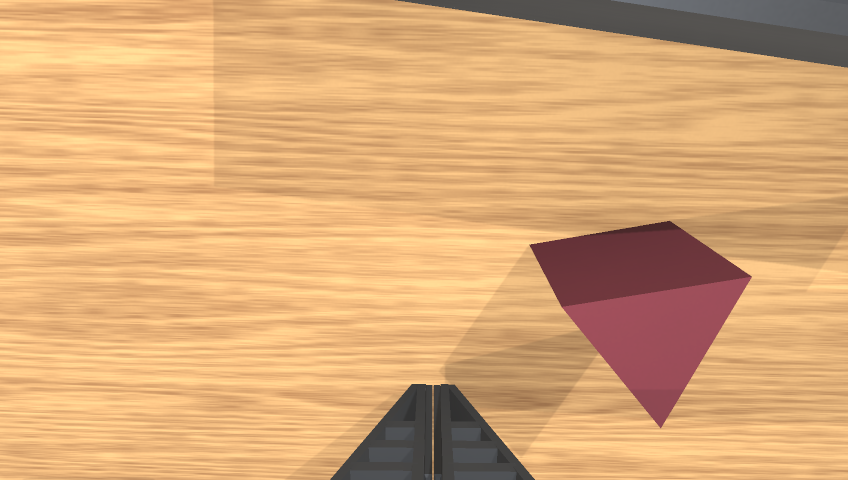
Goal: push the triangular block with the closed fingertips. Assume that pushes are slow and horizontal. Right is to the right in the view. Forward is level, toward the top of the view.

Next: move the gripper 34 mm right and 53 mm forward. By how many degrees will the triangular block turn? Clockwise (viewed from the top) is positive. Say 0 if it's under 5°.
40

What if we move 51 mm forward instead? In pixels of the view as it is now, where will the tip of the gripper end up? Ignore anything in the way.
[432, 234]

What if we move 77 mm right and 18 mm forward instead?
[718, 353]

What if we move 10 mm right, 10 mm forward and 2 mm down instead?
[470, 371]

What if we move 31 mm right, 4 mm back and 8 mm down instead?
[535, 399]
